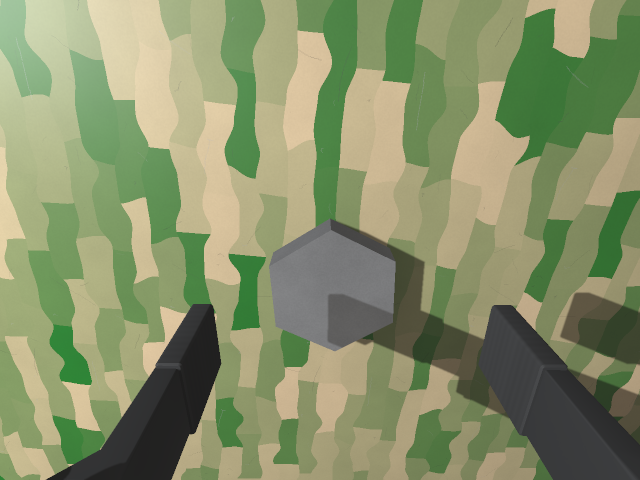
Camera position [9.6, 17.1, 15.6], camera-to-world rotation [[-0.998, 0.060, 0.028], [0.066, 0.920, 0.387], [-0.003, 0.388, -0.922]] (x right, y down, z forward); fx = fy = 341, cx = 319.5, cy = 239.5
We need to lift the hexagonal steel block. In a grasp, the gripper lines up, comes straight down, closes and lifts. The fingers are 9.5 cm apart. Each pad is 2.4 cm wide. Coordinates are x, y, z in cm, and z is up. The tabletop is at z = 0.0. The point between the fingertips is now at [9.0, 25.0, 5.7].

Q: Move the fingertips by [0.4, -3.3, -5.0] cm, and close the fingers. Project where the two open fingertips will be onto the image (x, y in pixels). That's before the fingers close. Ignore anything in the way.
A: [225, 205] and [434, 205]

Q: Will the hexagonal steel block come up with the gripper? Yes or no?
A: No
